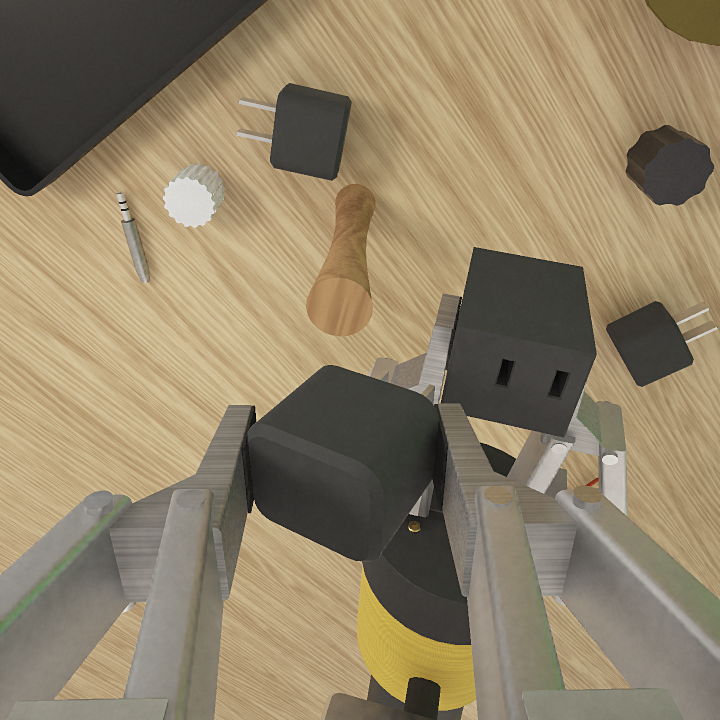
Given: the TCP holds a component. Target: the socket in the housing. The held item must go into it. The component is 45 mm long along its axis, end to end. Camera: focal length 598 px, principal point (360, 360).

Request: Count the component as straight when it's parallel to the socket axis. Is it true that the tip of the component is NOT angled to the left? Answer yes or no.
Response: yes

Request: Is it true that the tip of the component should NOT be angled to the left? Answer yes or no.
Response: no

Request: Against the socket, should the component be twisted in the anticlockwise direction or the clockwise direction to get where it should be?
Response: clockwise

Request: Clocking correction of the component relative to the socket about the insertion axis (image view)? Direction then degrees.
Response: CW 5.5 deg

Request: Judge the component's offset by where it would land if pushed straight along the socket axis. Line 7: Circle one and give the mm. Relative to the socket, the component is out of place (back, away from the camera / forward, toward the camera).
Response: Back, away from the camera, 6.4 mm

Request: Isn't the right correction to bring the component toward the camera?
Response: Yes

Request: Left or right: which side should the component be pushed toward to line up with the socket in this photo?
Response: right

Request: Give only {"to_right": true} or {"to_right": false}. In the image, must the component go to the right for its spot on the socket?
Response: {"to_right": true}

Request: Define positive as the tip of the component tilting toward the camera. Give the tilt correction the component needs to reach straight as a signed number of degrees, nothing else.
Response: 2.3
